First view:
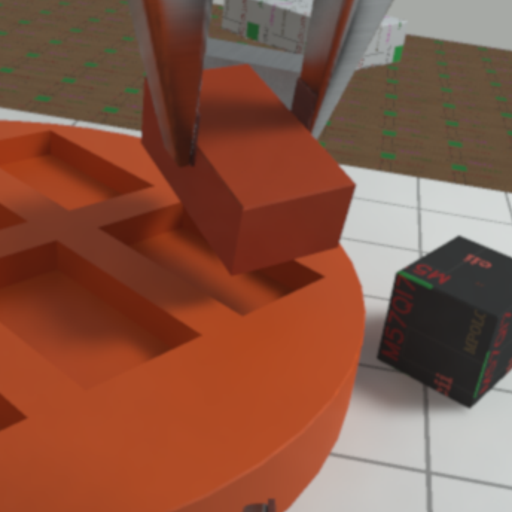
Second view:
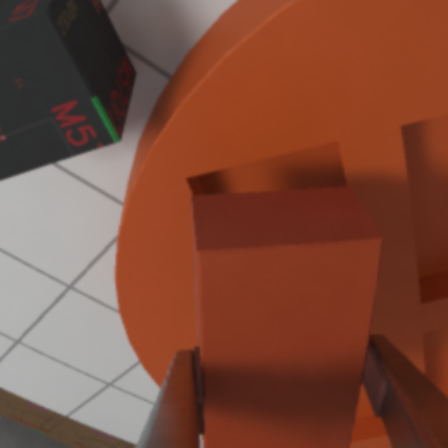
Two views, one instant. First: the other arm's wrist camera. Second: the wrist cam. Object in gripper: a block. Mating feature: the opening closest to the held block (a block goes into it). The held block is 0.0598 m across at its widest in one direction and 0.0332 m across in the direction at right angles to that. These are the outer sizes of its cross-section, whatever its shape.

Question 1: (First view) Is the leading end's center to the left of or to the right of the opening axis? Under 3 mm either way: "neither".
Right
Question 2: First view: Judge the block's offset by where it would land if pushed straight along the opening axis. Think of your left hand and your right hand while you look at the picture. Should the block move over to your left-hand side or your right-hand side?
It should move over to the left-hand side.
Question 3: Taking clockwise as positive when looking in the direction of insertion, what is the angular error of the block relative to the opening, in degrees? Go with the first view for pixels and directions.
16°
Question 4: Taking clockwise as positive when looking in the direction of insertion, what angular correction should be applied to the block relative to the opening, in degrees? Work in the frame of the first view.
-16°
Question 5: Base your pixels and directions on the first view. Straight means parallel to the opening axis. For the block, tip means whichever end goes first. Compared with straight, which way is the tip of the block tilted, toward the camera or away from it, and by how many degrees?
Away from the camera, 14°
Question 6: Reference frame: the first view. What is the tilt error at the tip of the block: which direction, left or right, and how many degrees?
Left, 2°
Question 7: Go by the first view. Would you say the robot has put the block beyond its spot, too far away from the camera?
Yes
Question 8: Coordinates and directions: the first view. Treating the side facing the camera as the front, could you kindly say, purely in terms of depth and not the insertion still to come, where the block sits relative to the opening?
Behind it
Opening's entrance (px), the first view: (209, 251)
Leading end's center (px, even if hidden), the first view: (235, 194)
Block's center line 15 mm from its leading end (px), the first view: (242, 152)
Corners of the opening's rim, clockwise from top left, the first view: (97, 227), (183, 200), (326, 276), (242, 316)
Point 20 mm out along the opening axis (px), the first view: (214, 189)
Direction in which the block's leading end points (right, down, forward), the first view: [-0.17, 0.70, 0.70]
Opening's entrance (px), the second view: (290, 255)
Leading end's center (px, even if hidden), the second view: (268, 308)
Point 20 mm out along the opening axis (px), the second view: (297, 317)
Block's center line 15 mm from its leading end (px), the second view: (279, 350)
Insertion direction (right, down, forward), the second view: [0.06, -0.62, 0.78]
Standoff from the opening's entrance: 17.7 mm
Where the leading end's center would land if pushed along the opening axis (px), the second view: (264, 254)
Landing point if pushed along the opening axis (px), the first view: (229, 248)
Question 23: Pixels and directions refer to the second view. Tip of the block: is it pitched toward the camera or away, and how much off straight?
Away, 13°
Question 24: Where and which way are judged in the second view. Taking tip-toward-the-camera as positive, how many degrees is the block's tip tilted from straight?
-13 degrees
